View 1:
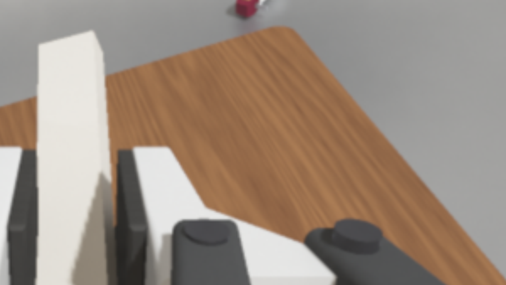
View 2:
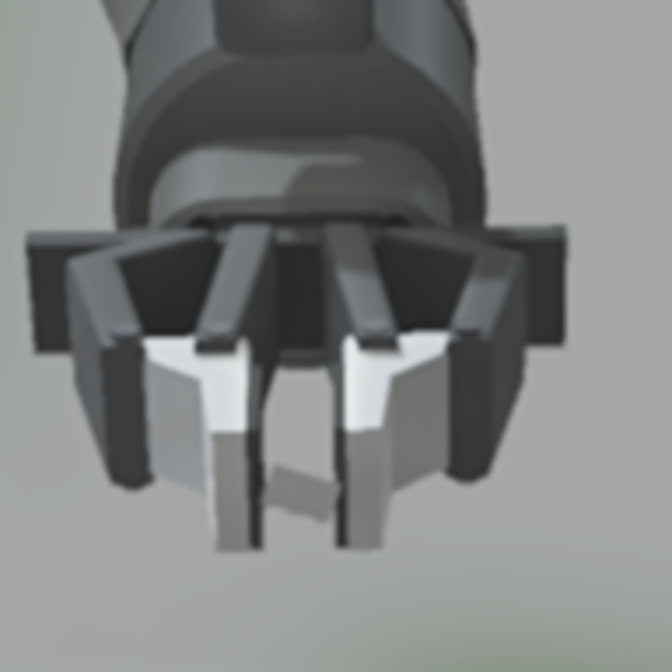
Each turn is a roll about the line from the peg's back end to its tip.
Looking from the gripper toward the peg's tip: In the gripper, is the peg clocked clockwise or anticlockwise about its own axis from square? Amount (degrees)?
anticlockwise, 19°
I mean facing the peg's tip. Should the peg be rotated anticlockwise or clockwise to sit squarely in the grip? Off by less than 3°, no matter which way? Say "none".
anticlockwise
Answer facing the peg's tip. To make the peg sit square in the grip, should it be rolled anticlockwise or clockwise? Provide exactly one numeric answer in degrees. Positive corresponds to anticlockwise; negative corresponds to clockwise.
19
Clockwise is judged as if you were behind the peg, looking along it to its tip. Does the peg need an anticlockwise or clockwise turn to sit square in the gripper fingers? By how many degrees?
clockwise, 19°
